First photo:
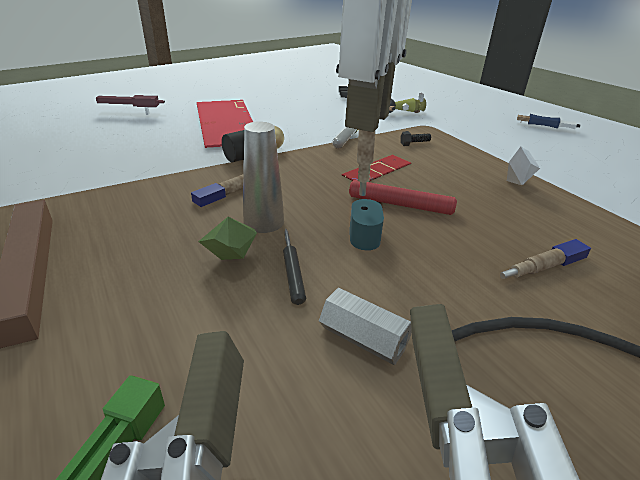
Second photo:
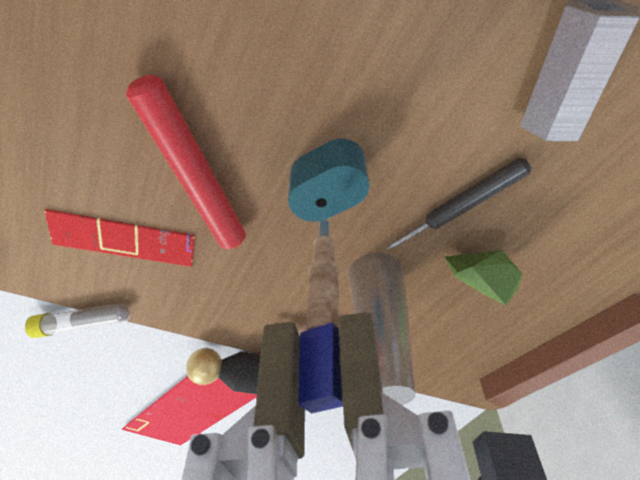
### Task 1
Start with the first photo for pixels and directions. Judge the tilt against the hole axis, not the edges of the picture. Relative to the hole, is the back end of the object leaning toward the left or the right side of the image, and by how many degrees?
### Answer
Toward the left side, 2 degrees
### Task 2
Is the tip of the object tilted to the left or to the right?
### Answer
The tip is tilted to the right.
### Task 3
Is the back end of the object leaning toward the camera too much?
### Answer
No
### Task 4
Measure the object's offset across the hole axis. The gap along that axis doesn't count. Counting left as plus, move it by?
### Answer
-2.2 mm
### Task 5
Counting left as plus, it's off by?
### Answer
2.2 mm
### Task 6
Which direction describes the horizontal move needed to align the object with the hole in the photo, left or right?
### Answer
Right
